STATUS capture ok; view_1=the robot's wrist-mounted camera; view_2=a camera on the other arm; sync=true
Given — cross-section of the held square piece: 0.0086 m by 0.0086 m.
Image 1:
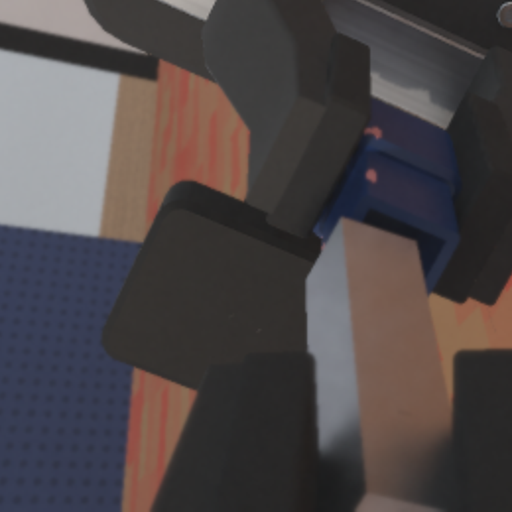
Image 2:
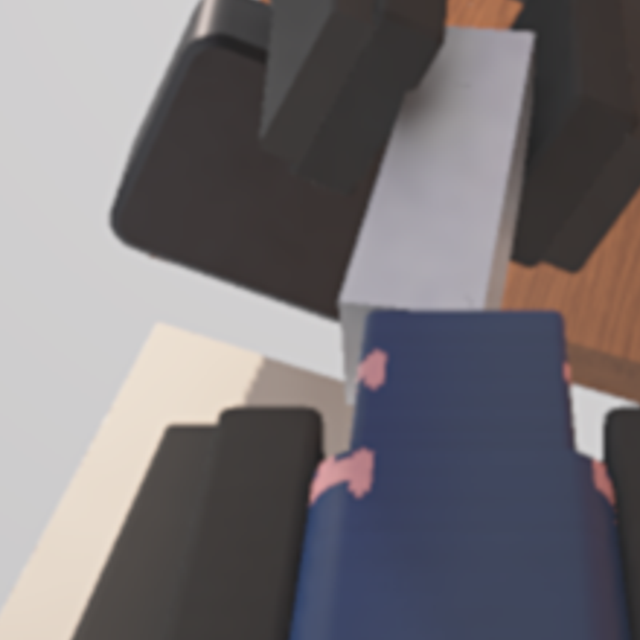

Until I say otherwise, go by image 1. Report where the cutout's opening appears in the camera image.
(389, 259)
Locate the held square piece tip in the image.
(360, 260)
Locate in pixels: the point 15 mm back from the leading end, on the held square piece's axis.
(374, 381)
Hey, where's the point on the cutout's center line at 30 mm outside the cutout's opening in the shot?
(401, 496)
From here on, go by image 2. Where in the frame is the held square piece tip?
(411, 361)
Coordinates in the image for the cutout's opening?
(464, 390)
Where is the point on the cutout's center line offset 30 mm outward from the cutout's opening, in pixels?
(468, 113)
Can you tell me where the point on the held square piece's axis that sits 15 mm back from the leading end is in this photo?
(452, 192)
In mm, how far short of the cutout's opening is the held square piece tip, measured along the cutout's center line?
2.0 mm
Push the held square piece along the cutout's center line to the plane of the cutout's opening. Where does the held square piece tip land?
(410, 387)
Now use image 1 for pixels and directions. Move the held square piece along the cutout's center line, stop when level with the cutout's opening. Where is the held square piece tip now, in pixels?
(360, 249)
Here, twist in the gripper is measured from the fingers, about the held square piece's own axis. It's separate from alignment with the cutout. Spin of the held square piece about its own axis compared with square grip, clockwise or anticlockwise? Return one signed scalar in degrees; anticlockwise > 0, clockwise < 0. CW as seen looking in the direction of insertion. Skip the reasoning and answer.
-27.2
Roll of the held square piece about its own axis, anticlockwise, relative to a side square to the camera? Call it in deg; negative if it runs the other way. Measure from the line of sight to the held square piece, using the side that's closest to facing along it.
-31.3
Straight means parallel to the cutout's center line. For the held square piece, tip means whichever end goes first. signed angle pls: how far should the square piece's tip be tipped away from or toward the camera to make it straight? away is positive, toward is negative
+9.3°
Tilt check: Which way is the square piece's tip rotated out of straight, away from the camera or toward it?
The tip is rotated 9.3° toward the camera.
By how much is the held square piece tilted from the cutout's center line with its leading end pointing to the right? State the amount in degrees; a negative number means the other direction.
-4.7
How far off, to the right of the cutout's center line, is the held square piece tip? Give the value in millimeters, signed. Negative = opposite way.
-3.0
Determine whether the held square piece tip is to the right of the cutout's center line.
No
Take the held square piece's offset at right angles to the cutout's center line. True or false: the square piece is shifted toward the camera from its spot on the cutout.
True
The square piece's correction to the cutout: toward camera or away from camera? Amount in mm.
Away from camera, 1.3 mm.
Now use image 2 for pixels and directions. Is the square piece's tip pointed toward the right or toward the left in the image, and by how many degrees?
Toward the left, 8.1°
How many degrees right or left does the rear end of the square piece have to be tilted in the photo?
8.1° left.
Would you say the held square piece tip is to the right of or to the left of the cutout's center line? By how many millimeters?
3.2 mm left
